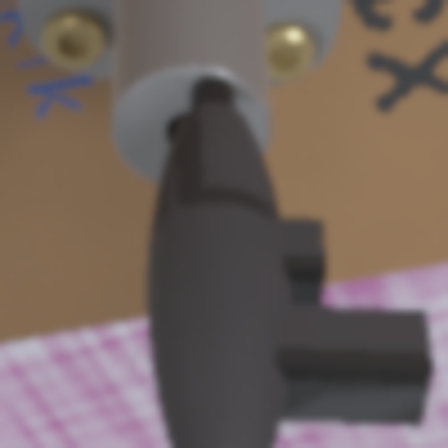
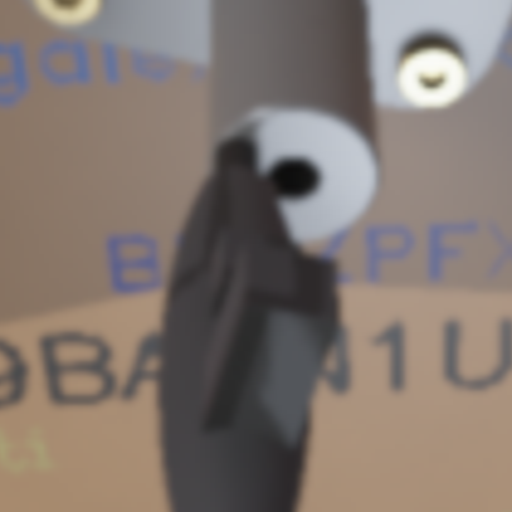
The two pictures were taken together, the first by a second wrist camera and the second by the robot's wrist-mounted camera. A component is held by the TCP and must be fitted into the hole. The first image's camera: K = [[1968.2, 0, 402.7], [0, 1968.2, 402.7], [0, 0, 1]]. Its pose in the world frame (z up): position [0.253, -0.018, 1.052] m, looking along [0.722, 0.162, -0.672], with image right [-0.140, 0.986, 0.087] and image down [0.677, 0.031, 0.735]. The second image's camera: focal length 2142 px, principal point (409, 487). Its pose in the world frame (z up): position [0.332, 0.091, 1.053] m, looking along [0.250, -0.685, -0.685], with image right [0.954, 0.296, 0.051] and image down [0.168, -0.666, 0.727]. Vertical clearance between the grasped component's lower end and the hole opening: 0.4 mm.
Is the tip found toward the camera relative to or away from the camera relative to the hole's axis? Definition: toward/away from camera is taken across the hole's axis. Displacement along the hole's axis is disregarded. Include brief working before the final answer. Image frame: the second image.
The second image: tip at (237, 154), hole at (293, 178)
The first image: tip at (213, 91), hole at (192, 132)
Let g be the gap along the axis, d the offset away from the second image's camera, and s the offset to the right in the second image
s ≈ -4.3 mm
In the second image it looks -1.9 mm out along the axis: 0.62 g + 0.78 d + 0.02 s = -1.9
In the first image it looks 1.8 mm across the axis (right is positive): -0.98 d + 0.18 s = 1.8
Solving: g = 0.4 mm, d = -2.6 mm
So: toward
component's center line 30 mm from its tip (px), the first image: (220, 350)
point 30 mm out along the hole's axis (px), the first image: (198, 392)
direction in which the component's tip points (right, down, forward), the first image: [-0.08, -0.73, 0.67]
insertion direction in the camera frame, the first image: [-0.09, -0.74, 0.67]
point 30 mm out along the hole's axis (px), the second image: (299, 455)
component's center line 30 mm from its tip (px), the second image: (234, 434)
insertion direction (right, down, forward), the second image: [-0.05, -0.73, 0.68]
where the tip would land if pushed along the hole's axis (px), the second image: (237, 151)
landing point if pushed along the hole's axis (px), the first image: (212, 88)

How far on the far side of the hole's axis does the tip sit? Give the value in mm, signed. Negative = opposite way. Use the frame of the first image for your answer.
-4.7

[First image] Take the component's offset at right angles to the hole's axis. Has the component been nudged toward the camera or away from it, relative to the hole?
Toward it
